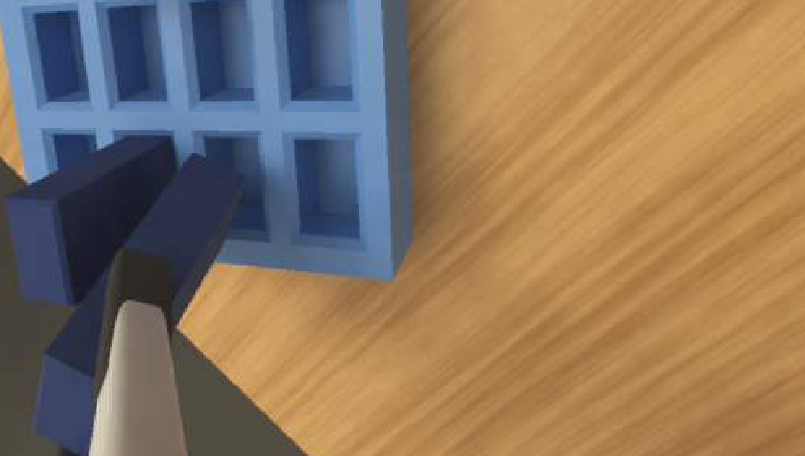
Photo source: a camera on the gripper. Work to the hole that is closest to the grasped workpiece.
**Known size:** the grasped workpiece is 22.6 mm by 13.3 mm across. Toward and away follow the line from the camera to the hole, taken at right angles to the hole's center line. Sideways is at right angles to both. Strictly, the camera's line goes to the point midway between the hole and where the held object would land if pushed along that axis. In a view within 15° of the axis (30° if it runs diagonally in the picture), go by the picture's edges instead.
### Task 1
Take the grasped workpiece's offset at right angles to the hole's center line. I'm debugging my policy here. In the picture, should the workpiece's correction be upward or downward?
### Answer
Downward
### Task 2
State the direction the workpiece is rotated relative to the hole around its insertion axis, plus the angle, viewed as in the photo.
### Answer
clockwise, 27.1°
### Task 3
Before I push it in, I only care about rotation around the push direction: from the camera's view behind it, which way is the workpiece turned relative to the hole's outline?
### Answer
Clockwise
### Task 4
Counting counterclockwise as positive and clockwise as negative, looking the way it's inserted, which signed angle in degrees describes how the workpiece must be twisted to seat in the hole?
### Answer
27.1°
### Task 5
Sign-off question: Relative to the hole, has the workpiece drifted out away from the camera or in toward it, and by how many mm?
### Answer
Out away from the camera, 1 mm
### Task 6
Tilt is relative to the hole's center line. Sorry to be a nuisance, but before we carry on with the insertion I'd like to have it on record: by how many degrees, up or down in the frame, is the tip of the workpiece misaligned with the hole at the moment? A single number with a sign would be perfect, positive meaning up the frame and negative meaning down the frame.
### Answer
+12.8°
